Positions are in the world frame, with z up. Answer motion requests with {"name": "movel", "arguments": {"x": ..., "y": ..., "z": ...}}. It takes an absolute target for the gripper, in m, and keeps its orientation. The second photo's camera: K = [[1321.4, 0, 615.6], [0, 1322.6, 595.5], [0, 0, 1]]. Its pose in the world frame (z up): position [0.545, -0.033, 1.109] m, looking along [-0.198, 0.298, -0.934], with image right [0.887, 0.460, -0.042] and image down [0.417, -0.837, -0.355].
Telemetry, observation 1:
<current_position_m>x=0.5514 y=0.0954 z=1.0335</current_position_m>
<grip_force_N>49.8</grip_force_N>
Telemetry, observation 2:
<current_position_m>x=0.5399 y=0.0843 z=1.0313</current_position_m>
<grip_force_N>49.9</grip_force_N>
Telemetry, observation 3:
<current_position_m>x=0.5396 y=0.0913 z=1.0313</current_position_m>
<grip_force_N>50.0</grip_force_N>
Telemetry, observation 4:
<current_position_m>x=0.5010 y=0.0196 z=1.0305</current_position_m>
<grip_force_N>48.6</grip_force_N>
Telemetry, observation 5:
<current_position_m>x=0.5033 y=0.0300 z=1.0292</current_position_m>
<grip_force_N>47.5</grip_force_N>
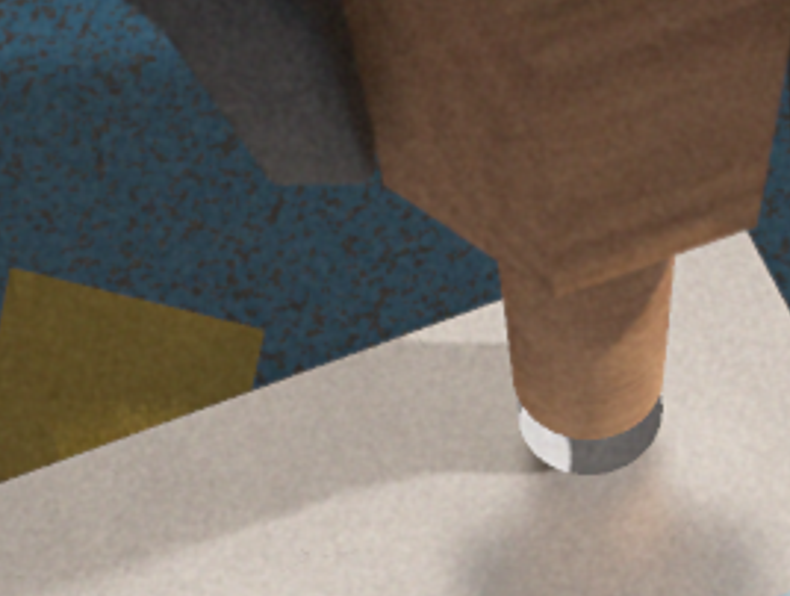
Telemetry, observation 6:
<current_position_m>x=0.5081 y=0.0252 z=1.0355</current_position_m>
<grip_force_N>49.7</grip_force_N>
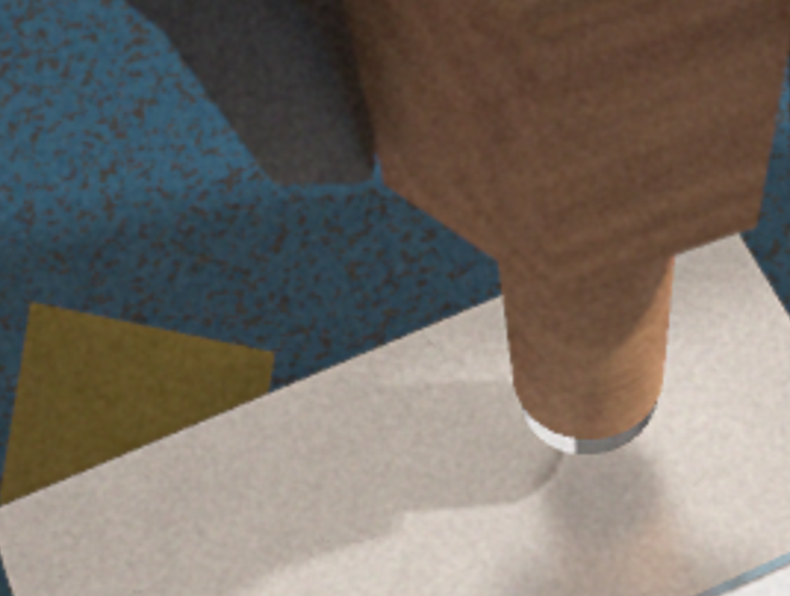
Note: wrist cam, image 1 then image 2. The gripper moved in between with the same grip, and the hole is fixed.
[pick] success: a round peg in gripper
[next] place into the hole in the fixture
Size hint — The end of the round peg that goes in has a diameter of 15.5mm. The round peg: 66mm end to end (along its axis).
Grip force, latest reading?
49.7 N
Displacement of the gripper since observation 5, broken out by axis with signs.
x=0.0048 y=-0.0048 z=0.0063
